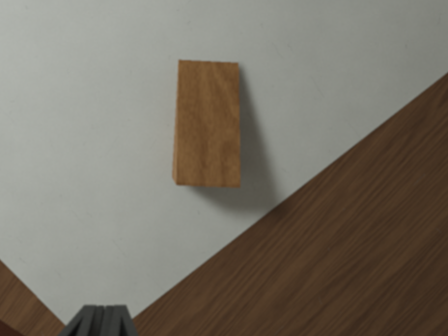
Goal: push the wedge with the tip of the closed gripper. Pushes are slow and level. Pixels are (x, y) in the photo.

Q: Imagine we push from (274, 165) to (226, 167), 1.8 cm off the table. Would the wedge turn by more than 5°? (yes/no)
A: yes
